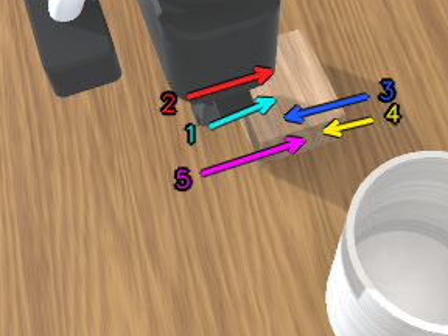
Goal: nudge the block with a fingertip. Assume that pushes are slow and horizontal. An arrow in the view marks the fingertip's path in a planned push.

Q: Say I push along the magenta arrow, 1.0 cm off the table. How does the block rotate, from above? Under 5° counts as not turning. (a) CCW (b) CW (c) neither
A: a
